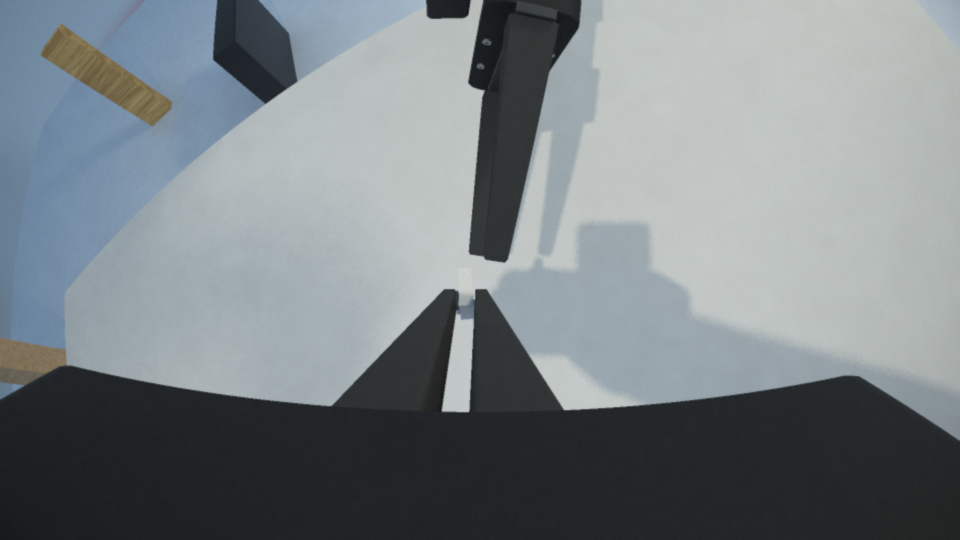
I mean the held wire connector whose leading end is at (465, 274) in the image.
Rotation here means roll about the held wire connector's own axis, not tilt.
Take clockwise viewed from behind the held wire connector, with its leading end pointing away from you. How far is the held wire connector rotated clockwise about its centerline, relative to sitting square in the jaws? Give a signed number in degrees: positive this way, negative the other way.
-1.7
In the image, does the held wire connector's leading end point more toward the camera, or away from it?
away
